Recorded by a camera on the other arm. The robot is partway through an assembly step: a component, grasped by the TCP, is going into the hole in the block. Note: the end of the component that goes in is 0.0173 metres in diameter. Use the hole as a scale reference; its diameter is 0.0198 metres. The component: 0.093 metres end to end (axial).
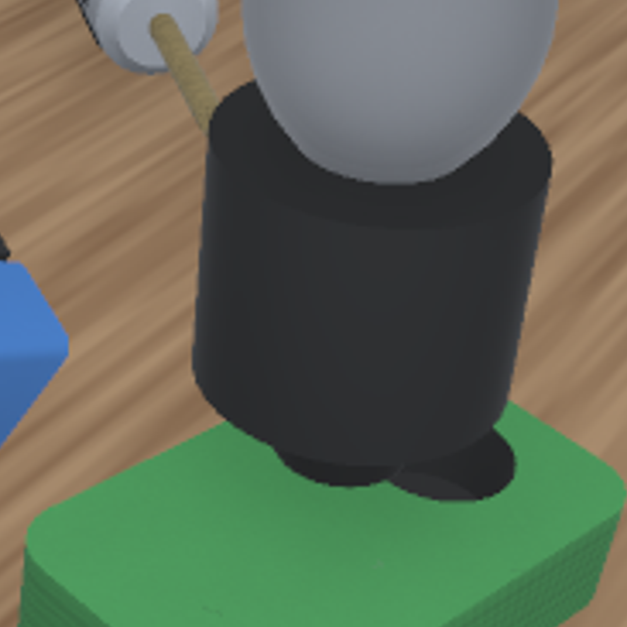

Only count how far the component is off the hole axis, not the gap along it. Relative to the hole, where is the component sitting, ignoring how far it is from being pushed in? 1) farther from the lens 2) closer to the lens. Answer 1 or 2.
2
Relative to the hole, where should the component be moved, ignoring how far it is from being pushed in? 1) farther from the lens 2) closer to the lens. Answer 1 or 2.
1
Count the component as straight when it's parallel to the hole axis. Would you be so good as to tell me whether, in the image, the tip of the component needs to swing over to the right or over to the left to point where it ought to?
It needs to swing 4° over to the left.
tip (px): [340, 445]
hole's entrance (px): [437, 451]
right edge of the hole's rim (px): [516, 469]
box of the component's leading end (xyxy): [273, 405, 407, 487]
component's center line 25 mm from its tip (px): [363, 270]
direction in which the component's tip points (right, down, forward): [-0.07, 0.81, 0.58]
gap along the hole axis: 2.1 mm
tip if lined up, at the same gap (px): [441, 437]
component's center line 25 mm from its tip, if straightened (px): [376, 273]
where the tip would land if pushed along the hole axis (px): [337, 458]
